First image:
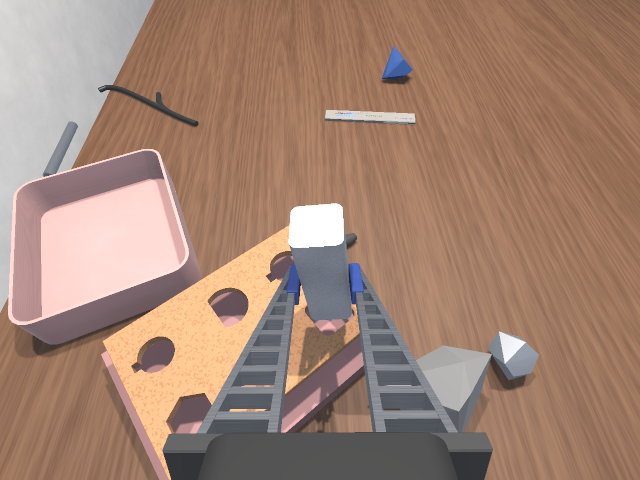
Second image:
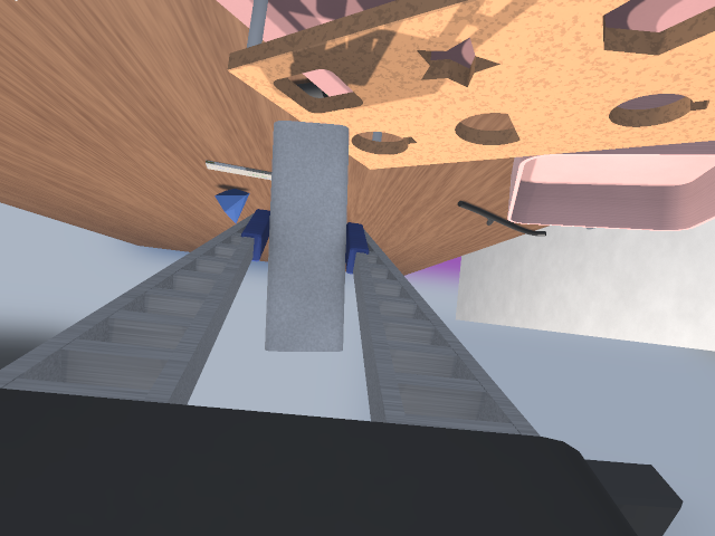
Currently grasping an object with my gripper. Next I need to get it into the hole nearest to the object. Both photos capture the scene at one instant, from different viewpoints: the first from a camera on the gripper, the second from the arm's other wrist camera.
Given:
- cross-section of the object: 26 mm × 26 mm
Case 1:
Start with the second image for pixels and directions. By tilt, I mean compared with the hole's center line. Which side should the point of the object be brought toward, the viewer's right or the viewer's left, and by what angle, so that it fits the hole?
The viewer's right, 5°
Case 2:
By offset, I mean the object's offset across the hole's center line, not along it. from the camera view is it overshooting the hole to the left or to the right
to the left
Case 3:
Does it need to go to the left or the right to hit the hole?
right
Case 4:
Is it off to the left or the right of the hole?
left
